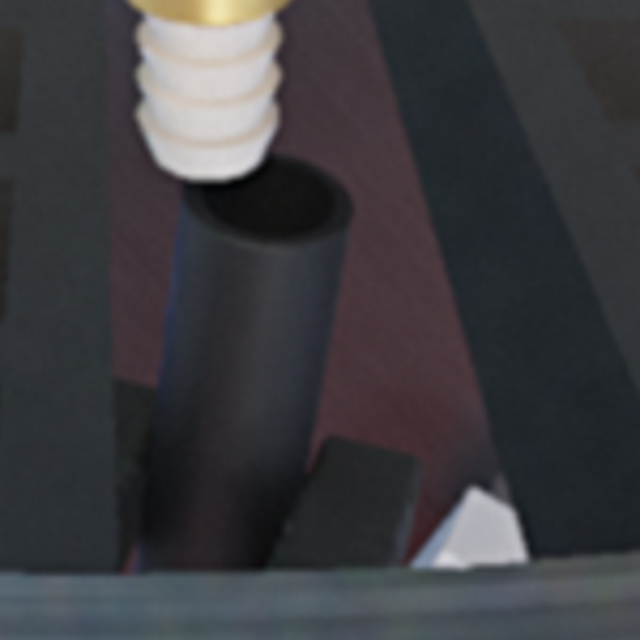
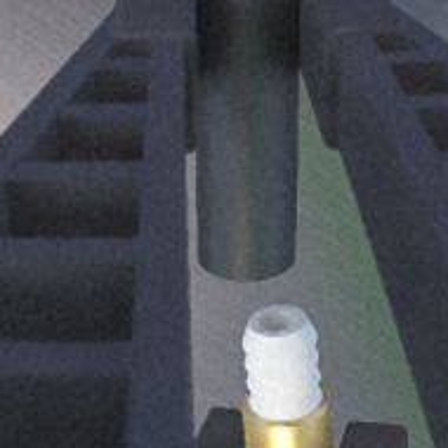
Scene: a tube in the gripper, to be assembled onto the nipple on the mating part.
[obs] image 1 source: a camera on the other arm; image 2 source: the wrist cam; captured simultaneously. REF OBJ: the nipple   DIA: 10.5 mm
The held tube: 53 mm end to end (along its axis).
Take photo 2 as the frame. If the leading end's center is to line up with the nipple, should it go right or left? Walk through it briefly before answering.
Leading end at [246, 258], nipple at [277, 320]
Gap along the axis ≈ 7.3 mm
Pushed straight on, it lands at [251, 302]
Its miss has a component of 24.2 px left
Scale that way ≈ 7.14 px/mm
Offset = 24.2 / 7.14 = 3.4 mm
Answer: right

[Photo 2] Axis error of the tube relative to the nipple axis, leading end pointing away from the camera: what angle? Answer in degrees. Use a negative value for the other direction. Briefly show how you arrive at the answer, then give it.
Leading end at [246, 258]
30 mm back along its center line: [246, 56]
If it were straight, that would be at [223, 58]
The difference has a component of 0.3 px away from the camera
At about 2.54 px/mm, that's 0.3 / 2.54 = 0.1 mm
Its back end leans asin(0.1 / 30) = 0° that way
Answer: 0

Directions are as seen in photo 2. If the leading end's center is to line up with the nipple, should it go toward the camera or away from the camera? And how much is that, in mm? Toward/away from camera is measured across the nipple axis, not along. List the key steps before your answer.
Photo 2: leading end at [246, 258], nipple at [277, 320]
Photo 1: leading end at [268, 197], nipple at [208, 149]
Let g be the gap along the axis, d the offset away from photo 2's camera, and s the offset to the right in photo 2
s ≈ -3.4 mm
In photo 2 it looks 9.2 mm out along the axis: 0.84 g + 0.54 d + 0.01 s = 9.2
In photo 1 it looks 3.8 mm out along the axis: 0.85 g - 0.5 d - 0.14 s = 3.8
Solving: g = 7.3 mm, d = 5.8 mm
Answer: 5.8 mm toward

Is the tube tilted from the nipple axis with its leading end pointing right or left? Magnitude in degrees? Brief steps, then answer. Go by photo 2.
Leading end at [246, 258]
30 mm back along its center line: [246, 56]
If it were straight, that would be at [223, 58]
The difference has a component of 22.9 px right
At about 7.68 px/mm, that's 22.9 / 7.68 = 3.0 mm
Its back end leans asin(3.0 / 30) = 6° that way, so its leading end points left
Answer: 6 degrees left
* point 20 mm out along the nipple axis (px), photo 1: [205, 357]
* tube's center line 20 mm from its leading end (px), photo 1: [239, 387]
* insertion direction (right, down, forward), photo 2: [0.12, 0.96, 0.24]
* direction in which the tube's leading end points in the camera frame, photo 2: [0.02, 0.97, 0.24]
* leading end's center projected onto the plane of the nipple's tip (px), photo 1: [270, 119]
